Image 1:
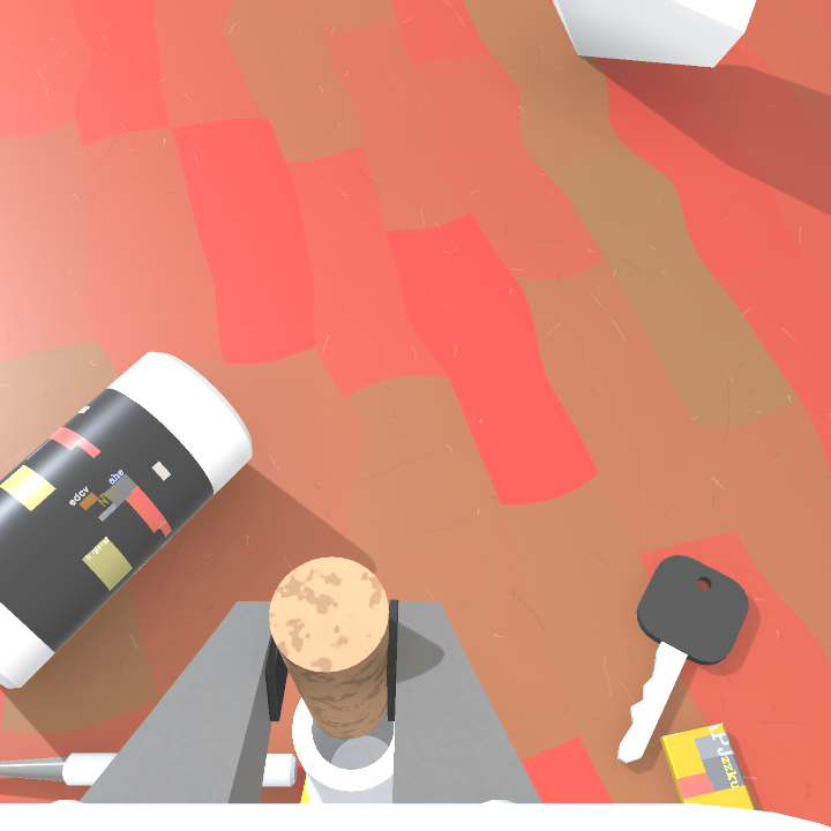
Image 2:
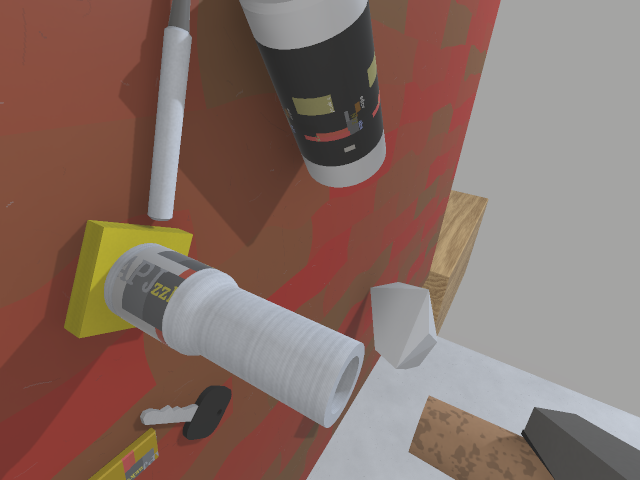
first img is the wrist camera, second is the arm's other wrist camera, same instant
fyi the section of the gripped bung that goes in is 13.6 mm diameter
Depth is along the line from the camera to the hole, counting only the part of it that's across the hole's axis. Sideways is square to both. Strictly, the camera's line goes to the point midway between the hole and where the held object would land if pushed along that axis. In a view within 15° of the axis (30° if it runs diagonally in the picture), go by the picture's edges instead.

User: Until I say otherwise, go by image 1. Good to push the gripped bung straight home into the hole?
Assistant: Yes. It's lined up and straight, so push it straight in.
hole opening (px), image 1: (353, 726)
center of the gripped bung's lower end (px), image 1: (348, 698)
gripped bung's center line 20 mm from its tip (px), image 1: (339, 659)
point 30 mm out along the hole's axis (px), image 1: (341, 676)
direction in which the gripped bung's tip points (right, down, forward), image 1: [0.00, 0.53, 0.85]
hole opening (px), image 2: (345, 384)
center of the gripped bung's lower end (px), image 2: (419, 423)
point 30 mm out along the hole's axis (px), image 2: (477, 451)
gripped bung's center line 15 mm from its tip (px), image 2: (491, 460)
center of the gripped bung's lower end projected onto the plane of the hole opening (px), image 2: (345, 385)
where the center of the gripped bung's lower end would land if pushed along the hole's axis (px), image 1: (354, 725)
